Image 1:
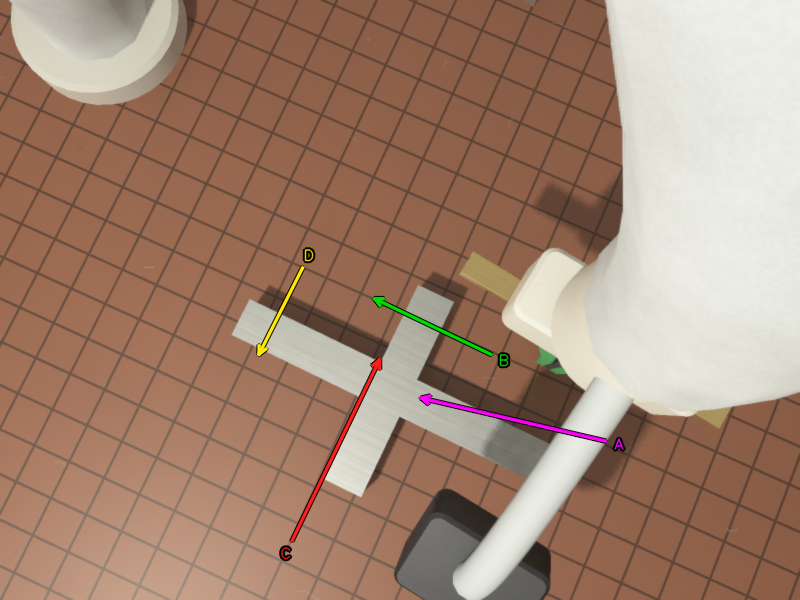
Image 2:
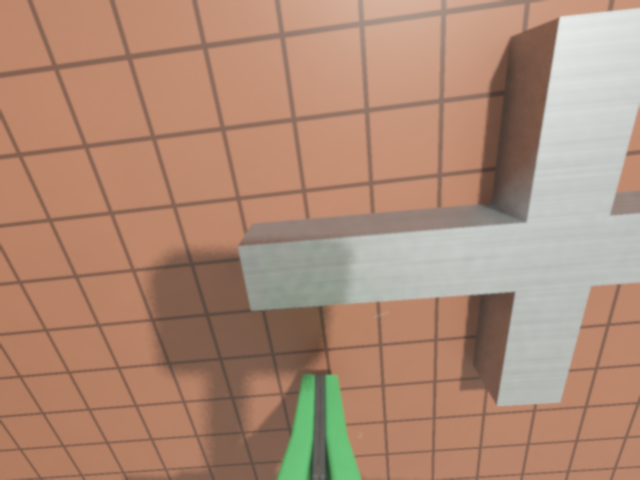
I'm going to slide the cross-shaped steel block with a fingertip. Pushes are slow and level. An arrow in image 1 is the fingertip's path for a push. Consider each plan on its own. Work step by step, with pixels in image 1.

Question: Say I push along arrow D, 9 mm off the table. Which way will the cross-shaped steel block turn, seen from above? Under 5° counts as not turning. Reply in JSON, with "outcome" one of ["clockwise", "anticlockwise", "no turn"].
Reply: Center of mass: [390, 389]
Path: [302, 267] to [259, 354]
Looking along the push, its line passes 69 mm right of the center of mass.
Pushing on the right turns it counterclockwise.
Answer: {"outcome": "anticlockwise"}

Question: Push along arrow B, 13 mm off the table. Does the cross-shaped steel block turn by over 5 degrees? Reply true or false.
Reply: Center of mass: [390, 389]
Path: [491, 354] to [374, 298]
Looking along the push, its line passes 38 mm right of the center of mass.
Pushing on the right turns it counterclockwise.
Answer: true
